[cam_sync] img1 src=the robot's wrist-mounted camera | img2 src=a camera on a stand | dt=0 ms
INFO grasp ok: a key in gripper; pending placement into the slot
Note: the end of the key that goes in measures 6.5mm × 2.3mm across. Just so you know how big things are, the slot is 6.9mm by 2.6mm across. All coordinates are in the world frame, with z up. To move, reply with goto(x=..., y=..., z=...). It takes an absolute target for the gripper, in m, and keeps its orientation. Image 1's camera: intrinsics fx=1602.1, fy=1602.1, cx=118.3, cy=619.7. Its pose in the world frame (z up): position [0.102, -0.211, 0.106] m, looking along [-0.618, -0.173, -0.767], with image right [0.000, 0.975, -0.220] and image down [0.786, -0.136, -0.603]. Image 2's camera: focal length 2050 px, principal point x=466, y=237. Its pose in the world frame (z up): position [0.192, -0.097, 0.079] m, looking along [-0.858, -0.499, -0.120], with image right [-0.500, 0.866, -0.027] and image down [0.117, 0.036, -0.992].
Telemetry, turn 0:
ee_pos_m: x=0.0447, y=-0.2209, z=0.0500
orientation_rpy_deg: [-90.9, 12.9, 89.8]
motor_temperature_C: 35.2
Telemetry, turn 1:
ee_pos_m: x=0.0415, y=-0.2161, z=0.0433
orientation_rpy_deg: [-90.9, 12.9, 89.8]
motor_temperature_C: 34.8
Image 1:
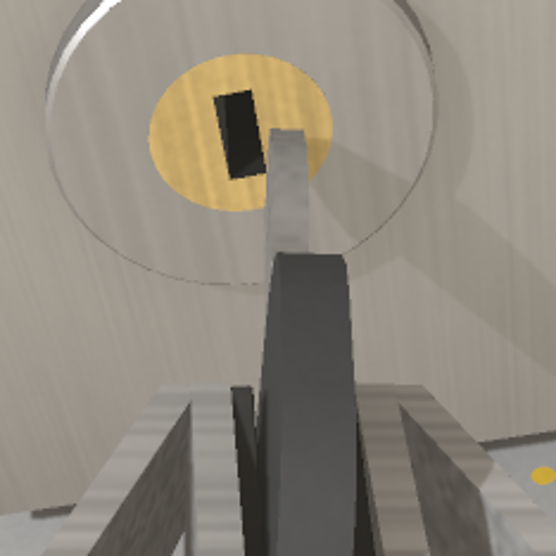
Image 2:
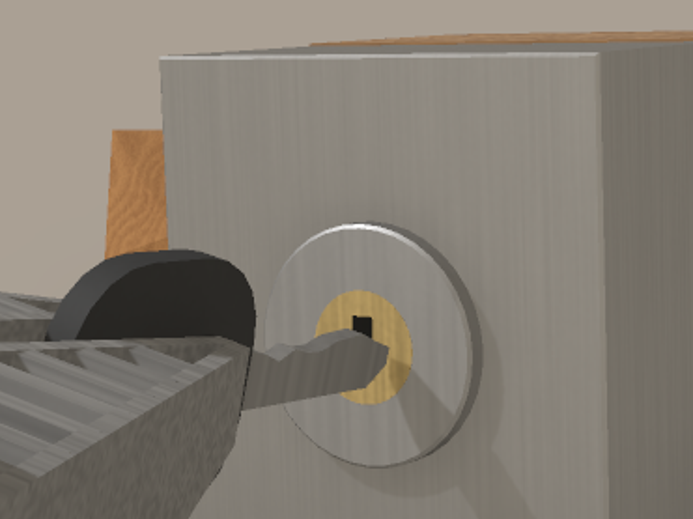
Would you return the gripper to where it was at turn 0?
goto(x=0.0447, y=-0.2209, z=0.0500)
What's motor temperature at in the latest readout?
34.8 C
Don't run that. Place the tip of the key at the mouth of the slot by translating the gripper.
goto(x=0.0400, y=-0.2191, z=0.0434)
